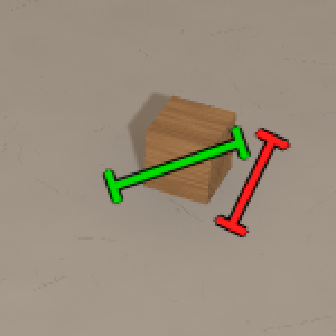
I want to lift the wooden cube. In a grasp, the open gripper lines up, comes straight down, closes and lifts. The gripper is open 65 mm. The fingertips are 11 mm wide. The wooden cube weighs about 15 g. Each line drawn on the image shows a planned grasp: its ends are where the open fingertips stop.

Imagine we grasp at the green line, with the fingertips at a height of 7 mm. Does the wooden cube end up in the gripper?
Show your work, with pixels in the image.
Open fingertips: [112, 186] and [240, 142]
Way in: clear.
The fingers overlap it by 22 mm from their tips.
Width at the pads: 37 mm
Once gripped, the pads press on it about 10° from head-on.
Weight: about 15 g
Center of mass: [189, 149], 2 mm horizontally from the middle of where it's gripped
The pads can hold that.
Answer: Yes.
